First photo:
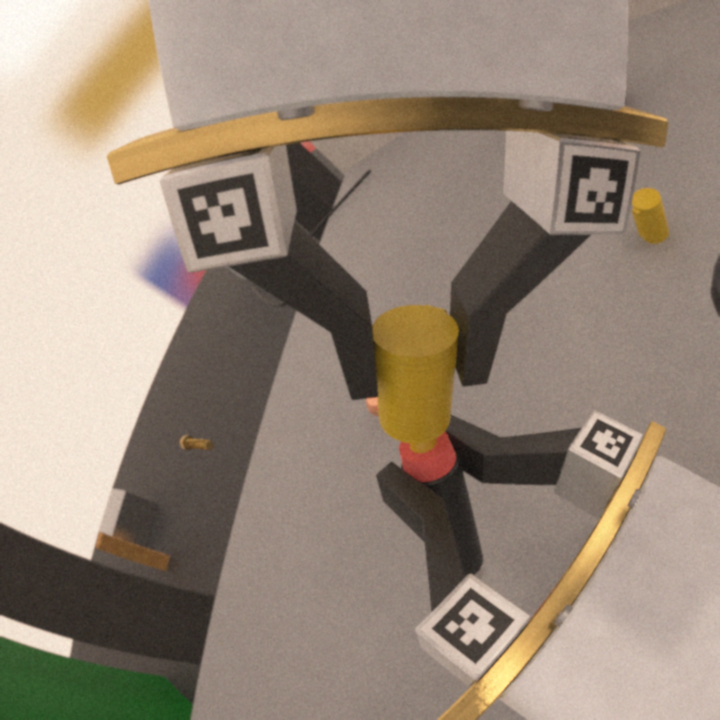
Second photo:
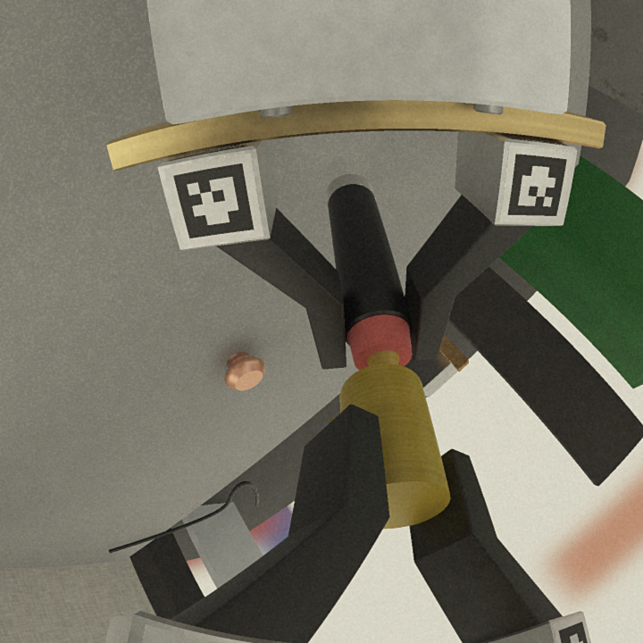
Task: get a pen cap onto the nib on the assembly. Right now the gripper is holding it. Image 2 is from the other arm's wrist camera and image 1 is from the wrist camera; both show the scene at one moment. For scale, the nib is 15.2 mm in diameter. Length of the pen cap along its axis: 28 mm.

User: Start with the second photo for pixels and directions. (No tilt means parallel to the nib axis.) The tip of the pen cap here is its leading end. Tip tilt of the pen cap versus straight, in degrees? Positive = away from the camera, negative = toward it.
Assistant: +18.2°
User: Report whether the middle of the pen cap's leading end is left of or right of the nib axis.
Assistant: Left
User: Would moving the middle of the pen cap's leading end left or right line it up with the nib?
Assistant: Right
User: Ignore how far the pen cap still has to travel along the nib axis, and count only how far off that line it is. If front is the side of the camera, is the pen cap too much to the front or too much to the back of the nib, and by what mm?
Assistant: Too much to the back, 1.7 mm.
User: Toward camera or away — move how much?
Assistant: 1.7 mm toward the camera.
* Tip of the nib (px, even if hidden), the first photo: [419, 430]
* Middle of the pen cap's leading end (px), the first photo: [414, 415]
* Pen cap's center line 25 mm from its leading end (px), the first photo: [414, 341]
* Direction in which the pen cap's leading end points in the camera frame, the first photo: [0.09, 0.75, 0.65]
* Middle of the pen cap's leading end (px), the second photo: [381, 394]
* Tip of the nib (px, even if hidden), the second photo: [386, 377]
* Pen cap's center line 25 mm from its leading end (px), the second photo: [395, 491]
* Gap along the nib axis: 3.1 mm
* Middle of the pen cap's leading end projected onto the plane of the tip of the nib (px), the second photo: [379, 382]
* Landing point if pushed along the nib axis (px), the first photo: [417, 424]
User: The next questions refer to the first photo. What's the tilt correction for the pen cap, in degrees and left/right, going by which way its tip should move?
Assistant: 12.4° right
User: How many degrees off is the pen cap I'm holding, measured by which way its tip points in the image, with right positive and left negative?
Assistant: -12.4°
